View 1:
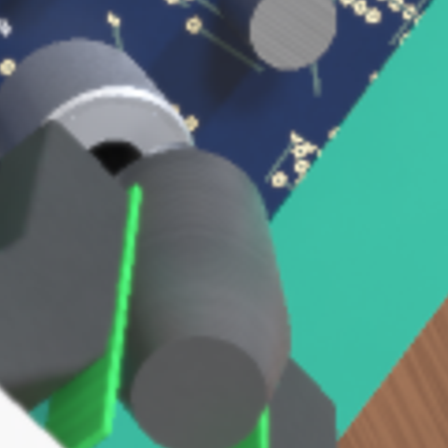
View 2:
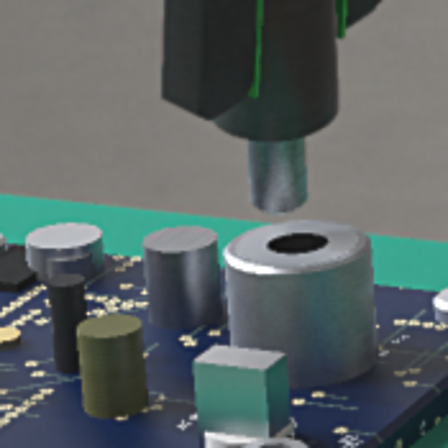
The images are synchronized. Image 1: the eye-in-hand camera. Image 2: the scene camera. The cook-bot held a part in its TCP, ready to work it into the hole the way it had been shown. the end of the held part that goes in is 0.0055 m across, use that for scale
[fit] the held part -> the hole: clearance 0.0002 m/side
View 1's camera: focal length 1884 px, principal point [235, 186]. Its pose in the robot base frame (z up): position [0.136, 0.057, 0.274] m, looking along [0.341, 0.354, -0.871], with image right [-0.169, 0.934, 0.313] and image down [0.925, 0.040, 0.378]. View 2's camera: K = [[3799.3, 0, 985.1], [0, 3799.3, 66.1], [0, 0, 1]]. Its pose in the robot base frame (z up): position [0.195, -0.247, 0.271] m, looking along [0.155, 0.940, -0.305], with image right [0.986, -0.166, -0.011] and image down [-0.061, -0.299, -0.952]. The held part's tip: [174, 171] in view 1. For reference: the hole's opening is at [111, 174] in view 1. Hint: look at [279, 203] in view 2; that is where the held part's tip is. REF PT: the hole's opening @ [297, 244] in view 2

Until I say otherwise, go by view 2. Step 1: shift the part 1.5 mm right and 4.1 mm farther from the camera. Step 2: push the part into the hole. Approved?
Not yet. That move goes the wrong way. Swing the part's rear end 14° farther from the camera, pivoting on its tip. Move the part 1.5 mm right and 4.1 mm closer to the camera. Then slide it straight in.
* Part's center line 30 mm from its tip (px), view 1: [194, 354]
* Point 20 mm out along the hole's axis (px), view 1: [187, 285]
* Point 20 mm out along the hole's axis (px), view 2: [283, 44]
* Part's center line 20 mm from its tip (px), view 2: [270, 25]
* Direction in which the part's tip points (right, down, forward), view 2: [-0.05, 0.85, 0.52]
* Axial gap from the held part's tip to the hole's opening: 2.7 mm
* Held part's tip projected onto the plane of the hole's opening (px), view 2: [281, 230]
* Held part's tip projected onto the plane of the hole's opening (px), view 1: [164, 158]
